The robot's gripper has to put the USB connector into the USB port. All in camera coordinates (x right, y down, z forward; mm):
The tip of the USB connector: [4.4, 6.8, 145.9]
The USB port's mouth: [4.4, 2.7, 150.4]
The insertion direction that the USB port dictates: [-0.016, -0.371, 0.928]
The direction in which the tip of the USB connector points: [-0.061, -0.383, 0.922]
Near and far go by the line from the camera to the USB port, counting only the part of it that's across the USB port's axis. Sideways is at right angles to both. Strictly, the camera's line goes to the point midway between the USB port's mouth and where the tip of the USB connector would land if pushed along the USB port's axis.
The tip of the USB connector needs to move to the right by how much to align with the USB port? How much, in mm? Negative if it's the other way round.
0.3

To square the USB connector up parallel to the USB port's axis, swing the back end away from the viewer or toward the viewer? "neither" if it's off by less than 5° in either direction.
neither

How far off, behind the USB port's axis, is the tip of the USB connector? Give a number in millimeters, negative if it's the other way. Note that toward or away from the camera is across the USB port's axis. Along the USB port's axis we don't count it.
2.1

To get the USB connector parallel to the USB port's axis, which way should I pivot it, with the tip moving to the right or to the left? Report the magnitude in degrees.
Right, 2.5°
